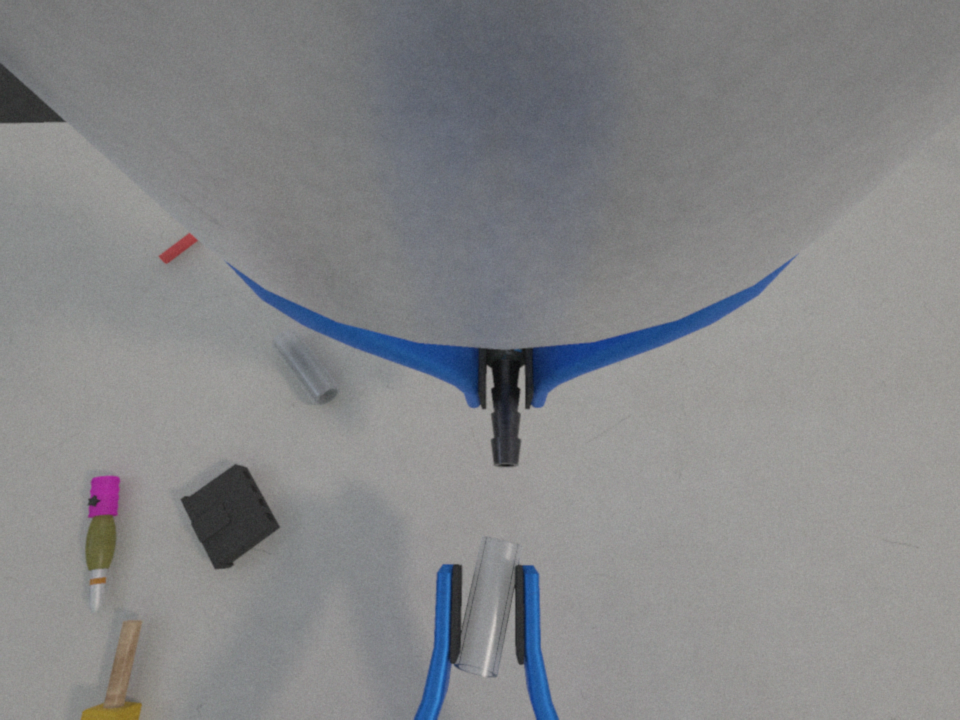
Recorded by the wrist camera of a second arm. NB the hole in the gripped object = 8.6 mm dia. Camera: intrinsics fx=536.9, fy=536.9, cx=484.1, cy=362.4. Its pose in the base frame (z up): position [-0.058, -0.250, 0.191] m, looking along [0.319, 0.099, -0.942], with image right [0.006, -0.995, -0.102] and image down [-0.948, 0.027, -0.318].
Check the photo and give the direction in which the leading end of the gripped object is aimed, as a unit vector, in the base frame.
[0.98, -0.21, -0.06]
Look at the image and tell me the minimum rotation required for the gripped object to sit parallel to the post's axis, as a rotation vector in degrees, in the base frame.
[1, -1, 12]
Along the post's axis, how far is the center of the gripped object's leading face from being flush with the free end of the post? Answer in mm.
18.2 mm
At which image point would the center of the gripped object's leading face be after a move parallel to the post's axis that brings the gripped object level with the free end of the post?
(502, 471)
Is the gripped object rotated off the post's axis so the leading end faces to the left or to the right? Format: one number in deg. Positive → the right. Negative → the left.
12.3
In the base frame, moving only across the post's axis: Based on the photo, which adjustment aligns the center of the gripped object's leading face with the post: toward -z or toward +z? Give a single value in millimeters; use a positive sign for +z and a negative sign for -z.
8.8
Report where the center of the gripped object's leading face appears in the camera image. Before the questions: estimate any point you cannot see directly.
(502, 540)
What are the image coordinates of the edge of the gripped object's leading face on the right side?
(522, 545)
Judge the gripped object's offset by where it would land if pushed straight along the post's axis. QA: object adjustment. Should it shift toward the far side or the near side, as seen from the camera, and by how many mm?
Near side, 8.9 mm
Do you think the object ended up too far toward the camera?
No
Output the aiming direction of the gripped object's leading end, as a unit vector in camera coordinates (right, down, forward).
[0.22, -0.91, 0.35]
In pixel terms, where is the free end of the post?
(506, 465)
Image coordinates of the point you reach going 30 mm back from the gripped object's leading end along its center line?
(476, 667)
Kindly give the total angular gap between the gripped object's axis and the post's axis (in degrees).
12.3°
